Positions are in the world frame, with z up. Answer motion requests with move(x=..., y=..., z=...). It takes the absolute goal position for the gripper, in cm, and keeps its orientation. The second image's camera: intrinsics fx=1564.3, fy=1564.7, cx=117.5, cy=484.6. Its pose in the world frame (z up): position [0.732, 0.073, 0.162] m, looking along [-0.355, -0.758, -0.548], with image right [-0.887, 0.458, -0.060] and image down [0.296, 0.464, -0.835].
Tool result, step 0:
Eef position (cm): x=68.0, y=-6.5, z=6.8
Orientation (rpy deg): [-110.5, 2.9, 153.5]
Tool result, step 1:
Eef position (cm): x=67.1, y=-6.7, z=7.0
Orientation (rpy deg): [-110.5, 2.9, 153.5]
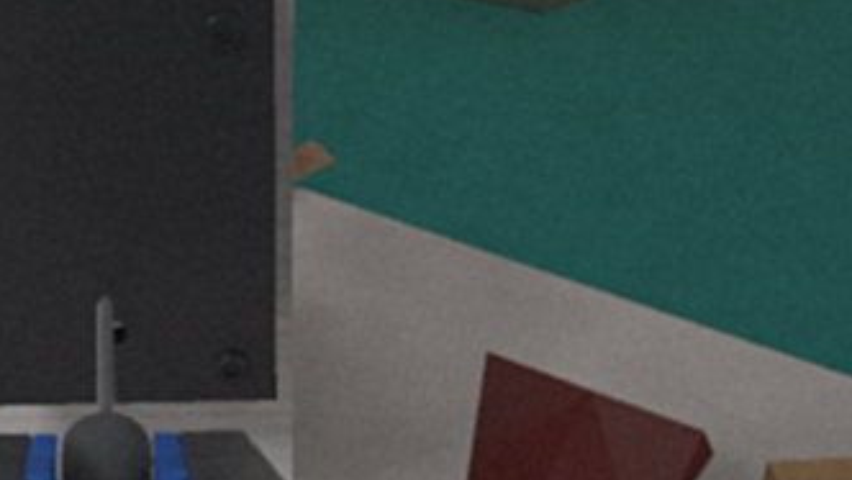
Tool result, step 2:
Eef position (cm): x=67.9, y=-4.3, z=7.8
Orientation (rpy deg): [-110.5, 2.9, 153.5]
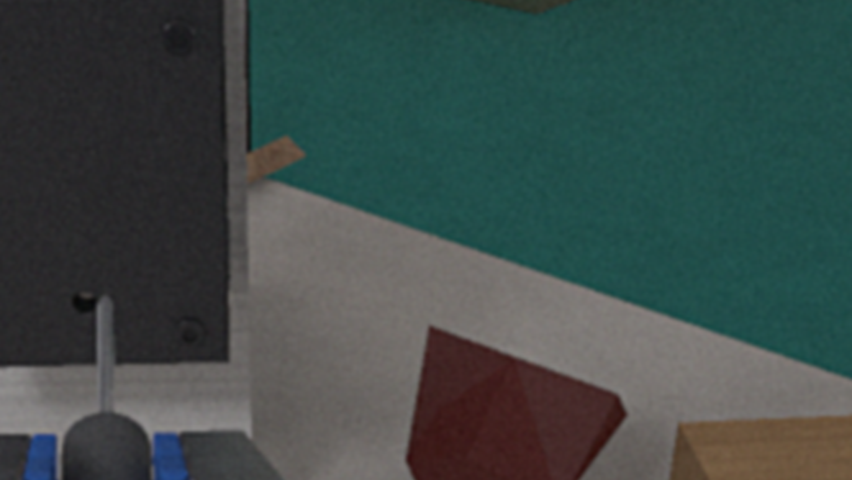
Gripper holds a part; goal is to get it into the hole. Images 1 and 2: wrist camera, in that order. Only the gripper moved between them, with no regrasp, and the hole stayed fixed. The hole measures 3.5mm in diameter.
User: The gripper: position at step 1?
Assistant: x=67.1, y=-6.7, z=7.0
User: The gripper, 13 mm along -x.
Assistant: move(x=66.6, y=-4.3, z=7.8)
